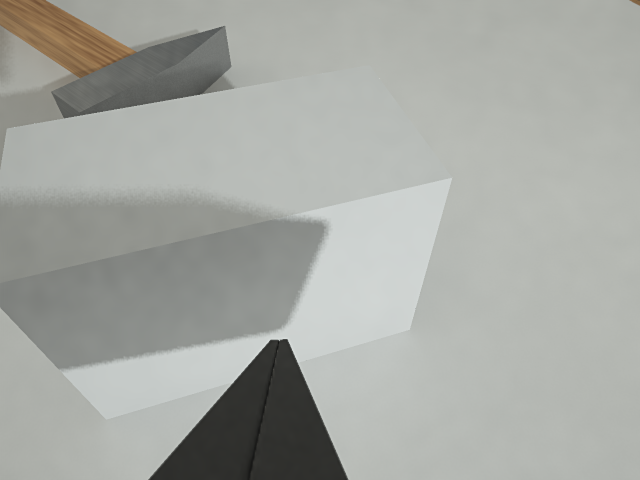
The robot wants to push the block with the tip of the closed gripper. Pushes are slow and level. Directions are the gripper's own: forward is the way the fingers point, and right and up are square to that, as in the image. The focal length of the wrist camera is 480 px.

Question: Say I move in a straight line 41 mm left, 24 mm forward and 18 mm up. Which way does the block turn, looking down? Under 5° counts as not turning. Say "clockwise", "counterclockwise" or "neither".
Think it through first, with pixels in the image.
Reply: The push goes from (279, 353) to (146, 265).
In the image, it goes mostly left.
The center of mass is at (237, 243). Projected to the push's height, it's at (230, 210).
The push's line passes below the center of mass.
Pushing left, below the center of mass, turns it clockwise.
Answer: clockwise
